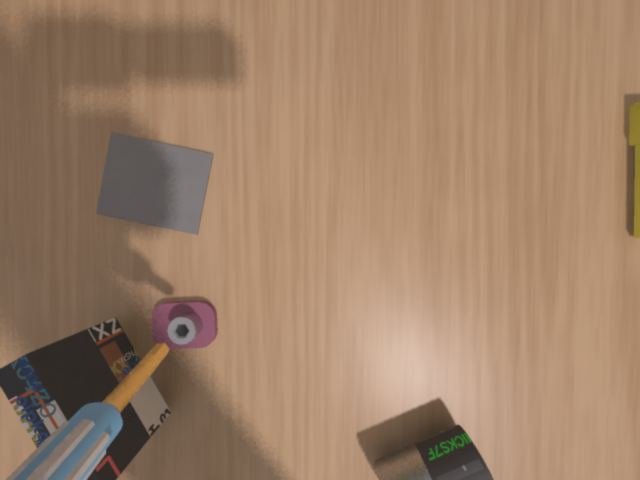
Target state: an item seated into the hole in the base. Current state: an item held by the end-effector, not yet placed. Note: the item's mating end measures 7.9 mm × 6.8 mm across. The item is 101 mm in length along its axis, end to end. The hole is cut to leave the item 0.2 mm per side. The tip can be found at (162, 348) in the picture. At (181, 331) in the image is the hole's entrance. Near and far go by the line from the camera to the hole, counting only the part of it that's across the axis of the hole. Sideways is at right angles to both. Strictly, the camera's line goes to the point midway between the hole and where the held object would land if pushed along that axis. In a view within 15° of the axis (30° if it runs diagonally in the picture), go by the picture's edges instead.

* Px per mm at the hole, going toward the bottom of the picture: 1.6
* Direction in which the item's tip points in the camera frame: [-0.02, -0.24, 0.97]
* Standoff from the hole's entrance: 24.3 mm
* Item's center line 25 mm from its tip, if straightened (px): (127, 374)
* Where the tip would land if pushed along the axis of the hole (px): (185, 331)
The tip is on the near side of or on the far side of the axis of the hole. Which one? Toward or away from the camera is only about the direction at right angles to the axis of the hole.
Near side
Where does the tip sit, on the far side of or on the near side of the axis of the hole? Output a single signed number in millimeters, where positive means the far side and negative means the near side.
-2.4
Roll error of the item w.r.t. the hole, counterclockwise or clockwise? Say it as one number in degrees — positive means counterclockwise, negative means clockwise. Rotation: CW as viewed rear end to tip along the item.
-2
